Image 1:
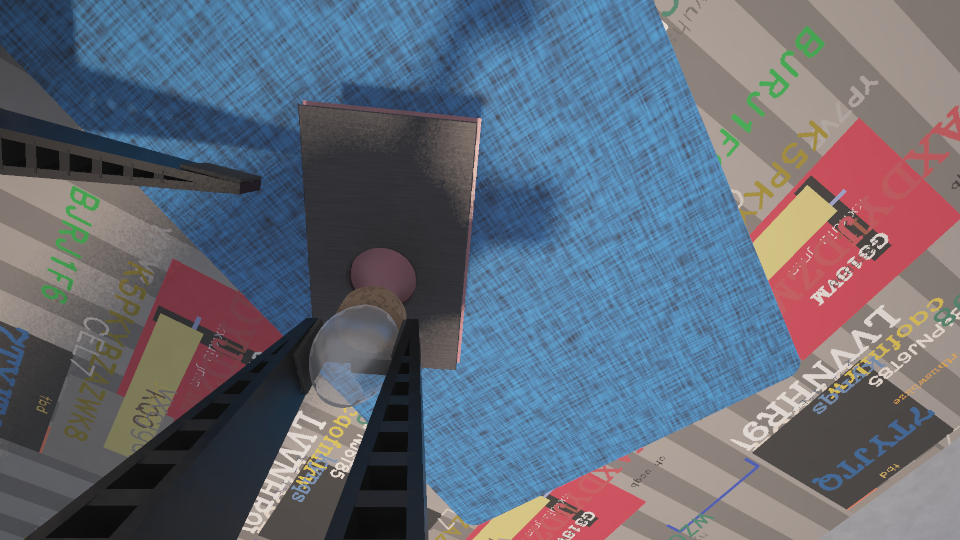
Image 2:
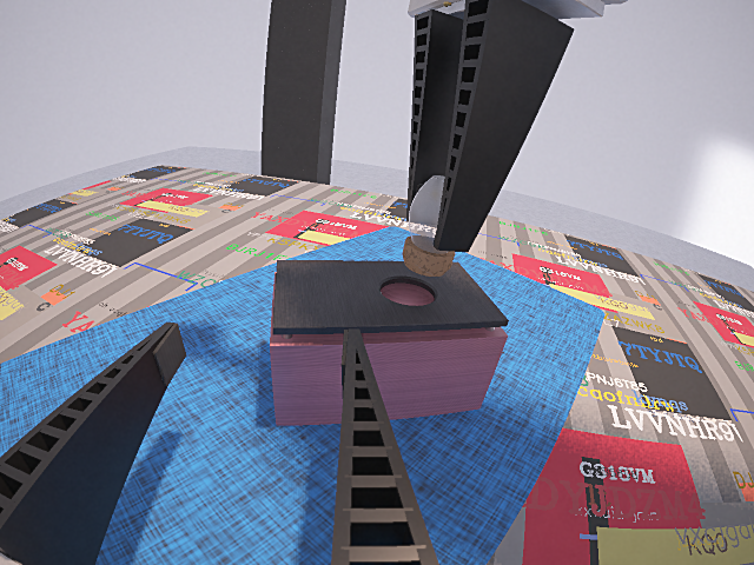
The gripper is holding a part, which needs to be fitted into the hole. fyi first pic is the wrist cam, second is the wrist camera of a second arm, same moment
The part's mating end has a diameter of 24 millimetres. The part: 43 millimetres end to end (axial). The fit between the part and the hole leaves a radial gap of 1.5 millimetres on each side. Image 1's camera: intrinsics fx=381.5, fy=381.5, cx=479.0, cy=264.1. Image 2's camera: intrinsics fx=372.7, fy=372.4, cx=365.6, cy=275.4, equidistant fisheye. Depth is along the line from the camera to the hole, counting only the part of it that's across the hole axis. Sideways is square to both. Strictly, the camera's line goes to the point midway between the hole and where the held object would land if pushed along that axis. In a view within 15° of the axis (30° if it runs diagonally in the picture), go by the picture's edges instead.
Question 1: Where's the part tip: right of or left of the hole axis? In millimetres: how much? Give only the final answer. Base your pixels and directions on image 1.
3.2 mm right
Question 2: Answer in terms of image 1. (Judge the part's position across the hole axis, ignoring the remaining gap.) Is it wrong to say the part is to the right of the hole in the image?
No
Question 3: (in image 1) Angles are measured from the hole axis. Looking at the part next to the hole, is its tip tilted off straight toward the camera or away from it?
Its tip is tilted off toward the camera.
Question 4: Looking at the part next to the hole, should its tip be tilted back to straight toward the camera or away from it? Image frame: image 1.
Its tip should be tilted back away from the camera.
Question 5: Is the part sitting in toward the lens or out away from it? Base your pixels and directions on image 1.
out
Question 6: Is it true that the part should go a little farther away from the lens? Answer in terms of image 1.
No
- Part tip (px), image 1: [376, 308]
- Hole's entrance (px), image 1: [382, 280]
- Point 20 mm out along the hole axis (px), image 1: [369, 302]
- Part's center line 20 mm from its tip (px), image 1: [362, 340]
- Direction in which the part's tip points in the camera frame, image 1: [0.00, -0.43, 0.90]
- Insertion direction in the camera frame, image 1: [-0.02, -0.35, 0.94]
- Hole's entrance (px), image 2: [408, 289]
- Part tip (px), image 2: [424, 266]
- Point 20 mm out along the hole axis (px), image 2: [414, 251]
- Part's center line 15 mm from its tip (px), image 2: [432, 237]
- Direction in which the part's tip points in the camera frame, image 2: [-0.18, 0.88, 0.44]
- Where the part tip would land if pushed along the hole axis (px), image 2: [420, 289]
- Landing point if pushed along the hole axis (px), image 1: [383, 295]
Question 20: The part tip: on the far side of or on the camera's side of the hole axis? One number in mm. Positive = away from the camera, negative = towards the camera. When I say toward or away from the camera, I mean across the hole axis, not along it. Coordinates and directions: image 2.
3.0
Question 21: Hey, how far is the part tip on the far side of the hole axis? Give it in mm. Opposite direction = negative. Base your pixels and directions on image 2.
3.0
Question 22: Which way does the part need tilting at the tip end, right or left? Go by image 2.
Right
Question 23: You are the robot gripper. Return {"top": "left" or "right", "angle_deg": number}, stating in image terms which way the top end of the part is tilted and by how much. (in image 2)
{"top": "right", "angle_deg": 5}
